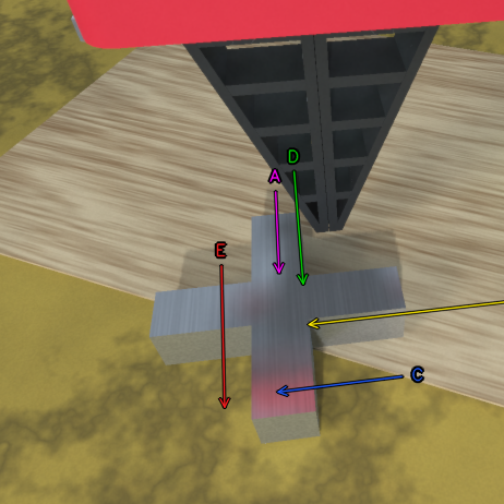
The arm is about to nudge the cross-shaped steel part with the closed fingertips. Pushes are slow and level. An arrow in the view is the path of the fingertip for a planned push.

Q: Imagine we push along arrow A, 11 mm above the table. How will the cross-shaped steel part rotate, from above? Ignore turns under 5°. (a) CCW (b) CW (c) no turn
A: c
